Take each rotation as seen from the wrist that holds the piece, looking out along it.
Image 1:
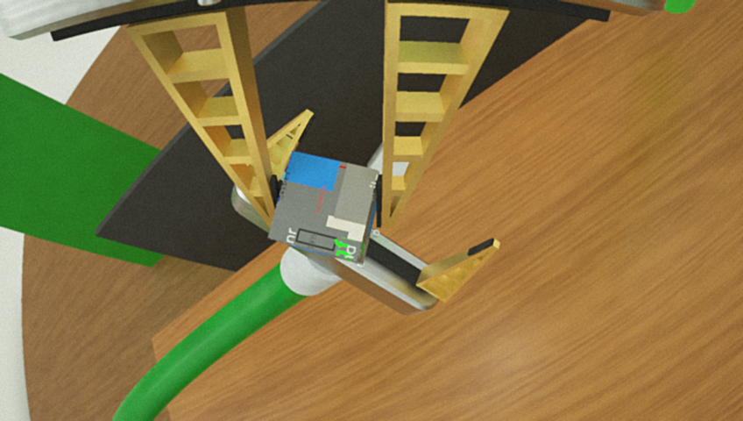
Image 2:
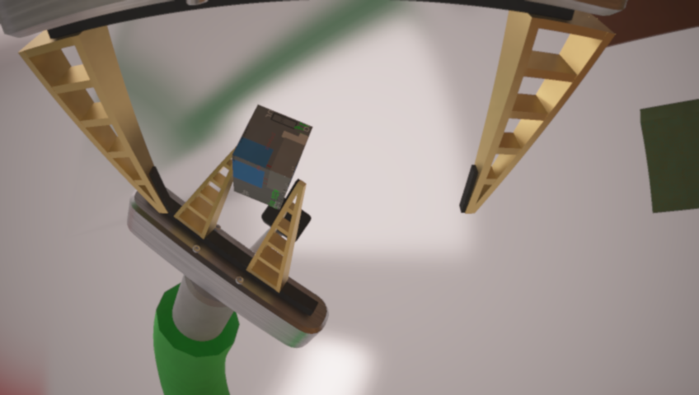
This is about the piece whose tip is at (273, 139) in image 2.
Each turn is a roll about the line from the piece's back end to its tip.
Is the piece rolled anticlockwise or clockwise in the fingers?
clockwise
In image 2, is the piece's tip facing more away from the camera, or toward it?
toward
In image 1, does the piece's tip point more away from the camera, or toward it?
away
